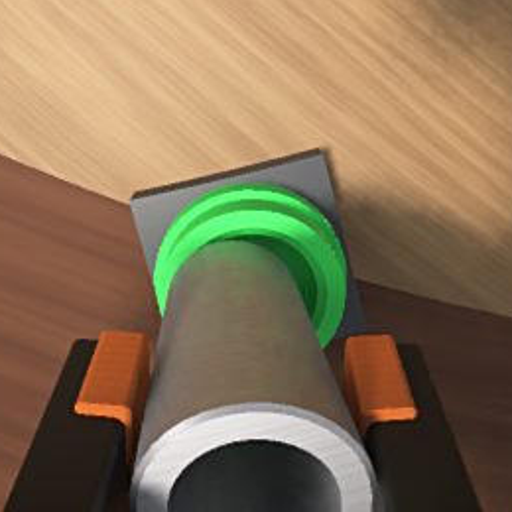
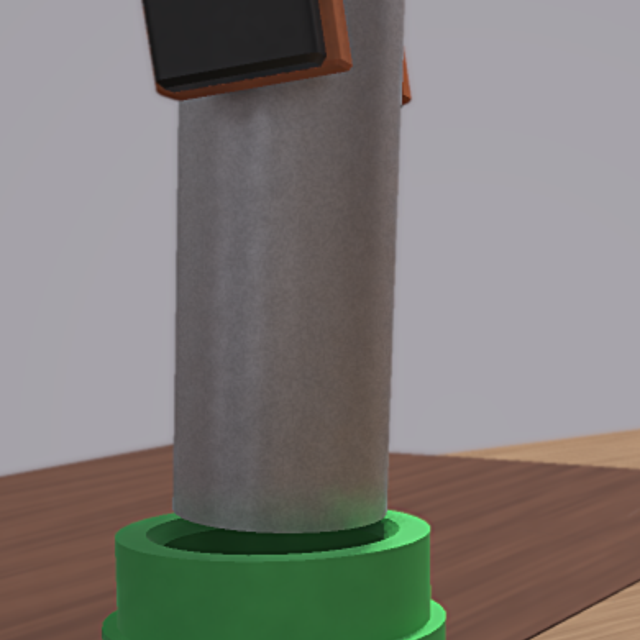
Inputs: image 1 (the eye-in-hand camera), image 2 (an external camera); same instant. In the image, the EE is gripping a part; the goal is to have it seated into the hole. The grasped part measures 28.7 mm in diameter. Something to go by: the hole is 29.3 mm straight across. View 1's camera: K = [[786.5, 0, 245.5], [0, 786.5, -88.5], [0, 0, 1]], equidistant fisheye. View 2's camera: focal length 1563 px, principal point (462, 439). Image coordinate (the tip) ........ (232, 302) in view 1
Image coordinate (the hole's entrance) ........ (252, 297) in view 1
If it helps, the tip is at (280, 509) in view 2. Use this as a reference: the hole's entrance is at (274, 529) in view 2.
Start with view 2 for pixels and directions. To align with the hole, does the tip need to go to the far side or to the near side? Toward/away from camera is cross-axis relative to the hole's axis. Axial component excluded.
Near side

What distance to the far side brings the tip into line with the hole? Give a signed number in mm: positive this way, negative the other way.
-4.3

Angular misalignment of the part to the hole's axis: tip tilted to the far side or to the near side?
Far side

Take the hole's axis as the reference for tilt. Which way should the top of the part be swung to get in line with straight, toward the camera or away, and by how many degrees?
Away from the camera, 2°
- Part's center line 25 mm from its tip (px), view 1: (236, 339)
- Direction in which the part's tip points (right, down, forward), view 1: [-0.05, 0.20, 0.98]
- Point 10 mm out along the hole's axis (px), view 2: (272, 454)
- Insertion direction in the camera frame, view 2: [0.00, 0.99, 0.13]
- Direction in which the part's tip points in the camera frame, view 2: [-0.04, 0.99, 0.16]
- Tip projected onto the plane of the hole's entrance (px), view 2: (280, 523)
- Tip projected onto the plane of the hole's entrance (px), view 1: (232, 299)

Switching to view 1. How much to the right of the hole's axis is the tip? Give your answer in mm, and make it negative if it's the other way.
-4.4

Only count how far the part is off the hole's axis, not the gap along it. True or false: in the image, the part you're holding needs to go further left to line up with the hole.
False
